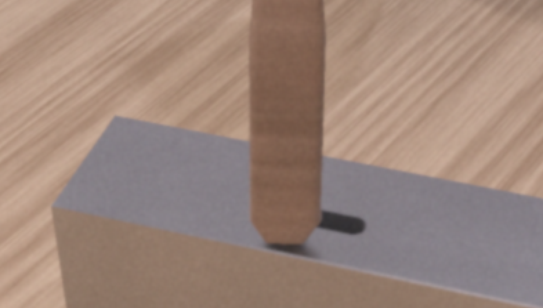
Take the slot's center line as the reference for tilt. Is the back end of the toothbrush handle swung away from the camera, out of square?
Yes

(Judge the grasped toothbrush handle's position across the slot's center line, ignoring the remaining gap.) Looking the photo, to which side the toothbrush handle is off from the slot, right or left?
Left

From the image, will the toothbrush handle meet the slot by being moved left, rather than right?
No

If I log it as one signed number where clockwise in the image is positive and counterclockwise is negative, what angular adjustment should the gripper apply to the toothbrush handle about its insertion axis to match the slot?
18°

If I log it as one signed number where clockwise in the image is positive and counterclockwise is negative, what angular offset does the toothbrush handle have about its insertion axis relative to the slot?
-18°

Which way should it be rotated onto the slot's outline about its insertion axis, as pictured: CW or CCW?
CW

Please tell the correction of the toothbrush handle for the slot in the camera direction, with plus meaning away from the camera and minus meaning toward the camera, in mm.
+6 mm

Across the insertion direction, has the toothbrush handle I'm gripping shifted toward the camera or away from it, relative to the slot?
It has shifted toward the camera.
